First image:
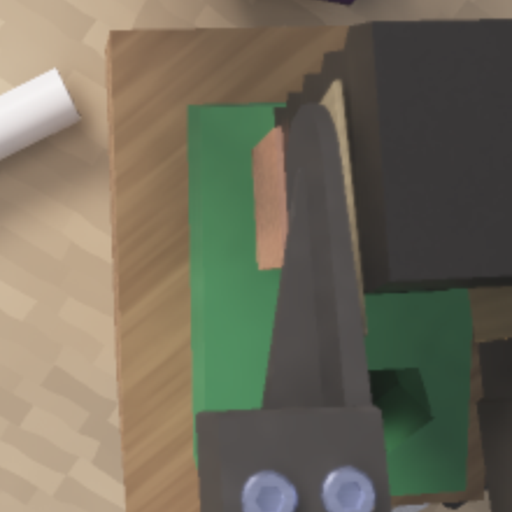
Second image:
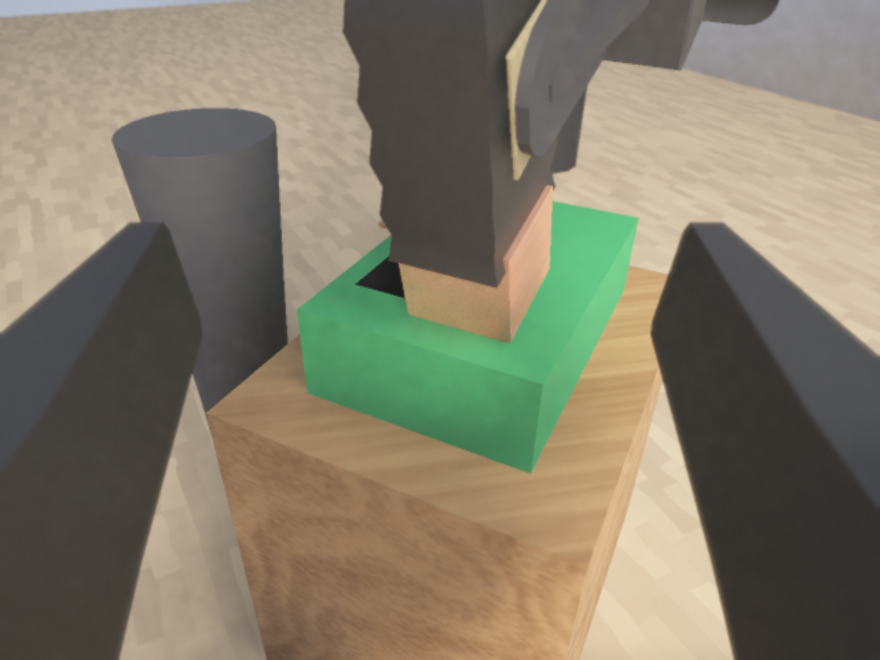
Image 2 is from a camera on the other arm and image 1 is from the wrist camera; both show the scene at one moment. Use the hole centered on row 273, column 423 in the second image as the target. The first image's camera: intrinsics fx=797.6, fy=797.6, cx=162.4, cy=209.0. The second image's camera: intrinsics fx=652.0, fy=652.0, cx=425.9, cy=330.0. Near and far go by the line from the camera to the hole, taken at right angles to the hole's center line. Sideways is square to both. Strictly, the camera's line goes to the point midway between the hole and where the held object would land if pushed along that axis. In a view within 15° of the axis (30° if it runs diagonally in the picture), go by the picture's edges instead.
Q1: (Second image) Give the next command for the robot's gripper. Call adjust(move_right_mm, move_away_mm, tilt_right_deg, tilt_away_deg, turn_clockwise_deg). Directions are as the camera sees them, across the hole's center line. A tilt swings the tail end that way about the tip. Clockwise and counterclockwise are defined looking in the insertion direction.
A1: adjust(-12.7, 13.2, 6, 13, 0)

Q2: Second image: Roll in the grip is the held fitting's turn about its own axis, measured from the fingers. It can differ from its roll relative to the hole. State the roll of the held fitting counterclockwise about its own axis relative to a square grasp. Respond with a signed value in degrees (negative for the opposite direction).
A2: 0.4

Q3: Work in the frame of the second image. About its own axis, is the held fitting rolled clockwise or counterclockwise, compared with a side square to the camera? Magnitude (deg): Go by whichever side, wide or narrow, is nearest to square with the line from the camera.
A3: clockwise, 25.8°
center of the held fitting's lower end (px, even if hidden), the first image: (312, 207)
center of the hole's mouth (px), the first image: (393, 236)
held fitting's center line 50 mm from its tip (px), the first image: (413, 168)
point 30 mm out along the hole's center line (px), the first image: (462, 271)
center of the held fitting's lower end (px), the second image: (480, 294)
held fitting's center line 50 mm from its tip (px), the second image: (464, 66)
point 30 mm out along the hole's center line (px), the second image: (423, 146)
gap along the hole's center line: 2.9 mm
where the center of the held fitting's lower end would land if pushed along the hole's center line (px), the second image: (479, 305)
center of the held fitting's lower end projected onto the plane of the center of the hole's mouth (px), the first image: (308, 205)
